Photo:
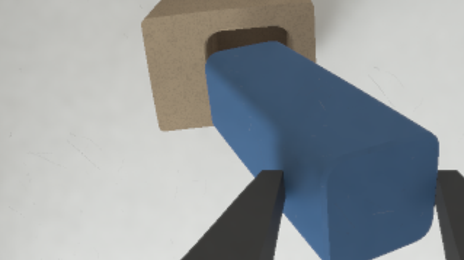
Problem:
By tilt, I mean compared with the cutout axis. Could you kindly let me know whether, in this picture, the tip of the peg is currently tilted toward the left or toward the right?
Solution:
The tip is tilted toward the left.
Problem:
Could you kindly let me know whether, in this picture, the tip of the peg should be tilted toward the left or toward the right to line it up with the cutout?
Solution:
The tip should be tilted toward the right.
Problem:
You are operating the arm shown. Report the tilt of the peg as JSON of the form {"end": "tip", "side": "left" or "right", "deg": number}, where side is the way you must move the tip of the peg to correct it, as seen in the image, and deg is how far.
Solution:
{"end": "tip", "side": "right", "deg": 20}
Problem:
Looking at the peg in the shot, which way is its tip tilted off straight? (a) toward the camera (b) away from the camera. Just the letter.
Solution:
b
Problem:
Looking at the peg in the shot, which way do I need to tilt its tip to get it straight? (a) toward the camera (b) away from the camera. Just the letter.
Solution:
a
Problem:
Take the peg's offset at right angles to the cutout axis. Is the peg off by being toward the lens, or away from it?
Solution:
Away from the lens, 3.6 mm.
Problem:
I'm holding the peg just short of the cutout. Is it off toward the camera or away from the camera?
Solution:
It's off away from the camera.
